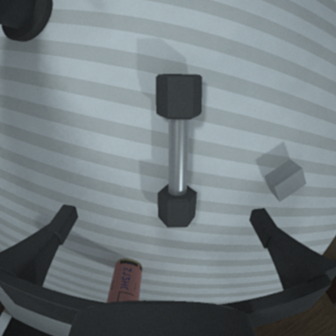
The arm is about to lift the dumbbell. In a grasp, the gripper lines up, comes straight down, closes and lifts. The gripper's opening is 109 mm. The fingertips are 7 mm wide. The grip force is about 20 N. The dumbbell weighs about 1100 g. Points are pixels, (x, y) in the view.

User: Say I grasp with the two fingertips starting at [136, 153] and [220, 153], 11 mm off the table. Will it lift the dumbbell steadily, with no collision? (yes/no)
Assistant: yes
